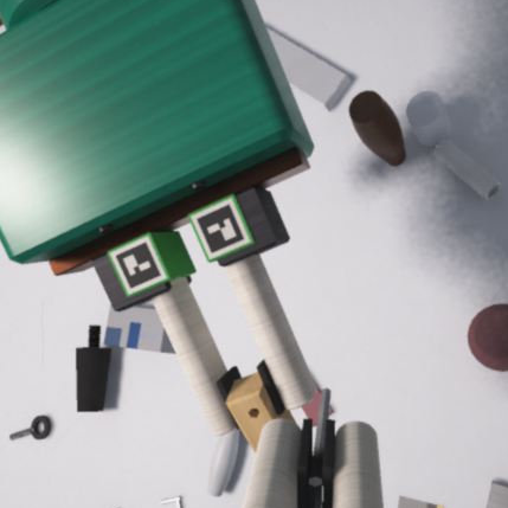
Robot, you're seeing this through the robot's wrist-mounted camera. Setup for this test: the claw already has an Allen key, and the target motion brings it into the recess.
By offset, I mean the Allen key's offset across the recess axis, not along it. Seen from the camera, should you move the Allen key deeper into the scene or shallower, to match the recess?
Deeper
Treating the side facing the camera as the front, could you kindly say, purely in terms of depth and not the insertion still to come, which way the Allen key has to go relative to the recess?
Toward the back
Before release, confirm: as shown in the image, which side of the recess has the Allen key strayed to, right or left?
Right
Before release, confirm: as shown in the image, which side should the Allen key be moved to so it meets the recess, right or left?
Left
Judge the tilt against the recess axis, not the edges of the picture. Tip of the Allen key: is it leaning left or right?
Right.
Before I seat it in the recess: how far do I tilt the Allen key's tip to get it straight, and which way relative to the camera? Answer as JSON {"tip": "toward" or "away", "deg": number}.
{"tip": "toward", "deg": 2.2}
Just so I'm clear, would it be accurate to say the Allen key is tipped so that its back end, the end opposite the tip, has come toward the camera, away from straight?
Yes
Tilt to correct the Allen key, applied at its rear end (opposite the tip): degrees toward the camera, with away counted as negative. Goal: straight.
-2.2°
